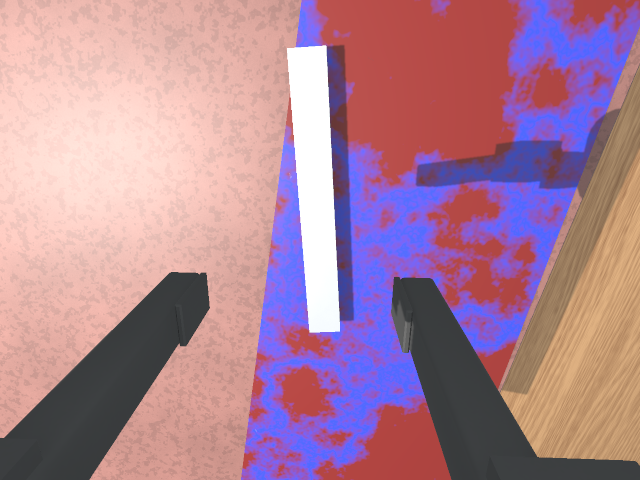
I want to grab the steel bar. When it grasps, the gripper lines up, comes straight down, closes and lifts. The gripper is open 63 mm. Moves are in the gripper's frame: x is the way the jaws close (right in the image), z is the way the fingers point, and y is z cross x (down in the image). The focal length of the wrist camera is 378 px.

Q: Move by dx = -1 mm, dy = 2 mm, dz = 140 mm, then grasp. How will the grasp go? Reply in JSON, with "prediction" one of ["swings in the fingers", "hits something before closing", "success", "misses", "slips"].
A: {"prediction": "success"}

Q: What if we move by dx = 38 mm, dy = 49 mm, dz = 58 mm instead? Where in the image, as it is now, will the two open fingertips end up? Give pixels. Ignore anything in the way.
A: (321, 325) and (441, 328)

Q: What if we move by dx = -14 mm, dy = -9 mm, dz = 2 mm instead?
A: (168, 263) and (353, 267)

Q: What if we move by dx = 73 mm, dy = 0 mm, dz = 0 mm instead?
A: (420, 295) and (609, 300)

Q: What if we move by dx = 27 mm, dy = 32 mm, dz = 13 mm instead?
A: (291, 348) and (448, 353)
